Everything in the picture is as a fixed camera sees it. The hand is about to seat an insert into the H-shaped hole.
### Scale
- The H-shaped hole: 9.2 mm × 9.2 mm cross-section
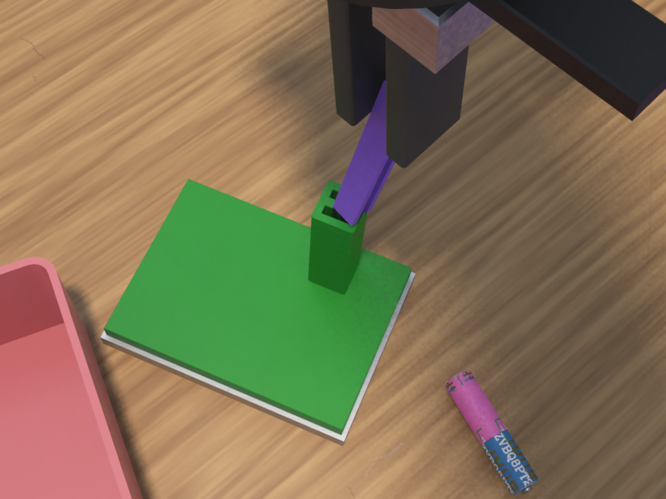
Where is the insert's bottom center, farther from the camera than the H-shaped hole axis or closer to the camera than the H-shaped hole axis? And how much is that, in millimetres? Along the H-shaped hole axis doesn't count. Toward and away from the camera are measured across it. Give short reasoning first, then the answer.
Bottom at [351, 208], H-shaped hole at [340, 206]
Gap along the axis ≈ 2.4 mm
Pushed straight in, it lands at [351, 212]
Its miss has a component of 4.6 px closer to the camera
Scale that way ≈ 2.81 px/mm
Offset = 4.6 / 2.81 = 1.6 mm
Answer: 1.6 mm closer

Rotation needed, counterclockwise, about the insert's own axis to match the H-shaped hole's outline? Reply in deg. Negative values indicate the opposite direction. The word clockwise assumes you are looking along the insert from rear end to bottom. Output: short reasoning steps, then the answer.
Across its bottom, its midline runs from [342, 198] to [361, 218]
Matched to the H-shaped hole, that would run from [339, 202] to [364, 214]
So it's rolled about 23° clockwise
Answer: 23

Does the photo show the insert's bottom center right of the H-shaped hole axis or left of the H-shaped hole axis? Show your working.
Bottom at [351, 208], H-shaped hole at [340, 206]
Gap along the axis ≈ 2.4 mm
Pushed straight in, it lands at [351, 212]
Its miss has a component of 11.0 px right
Scale that way ≈ 3.18 px/mm
Offset = 11.0 / 3.18 = 3.5 mm
Answer: Right

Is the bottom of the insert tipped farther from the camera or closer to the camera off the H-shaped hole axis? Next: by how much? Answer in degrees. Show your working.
Bottom at [351, 208]
30 mm back along its center line: [370, 168]
If it were straight, that would be at [358, 159]
The difference has a component of 7.0 px closer to the camera
At about 3.04 px/mm, that's 7.0 / 3.04 = 2.3 mm
Its rear end leans asin(2.3 / 30) = 4° that way, so its bottom points farther from the camera
Answer: 4° farther

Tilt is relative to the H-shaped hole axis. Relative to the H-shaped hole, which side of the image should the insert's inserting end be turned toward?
Right

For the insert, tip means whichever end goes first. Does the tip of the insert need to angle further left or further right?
Further right
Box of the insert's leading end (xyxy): [334, 191, 369, 226]
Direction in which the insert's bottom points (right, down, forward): [-0.16, 0.34, 0.93]
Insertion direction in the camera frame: [-0.04, 0.43, 0.90]
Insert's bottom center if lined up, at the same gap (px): [341, 202]
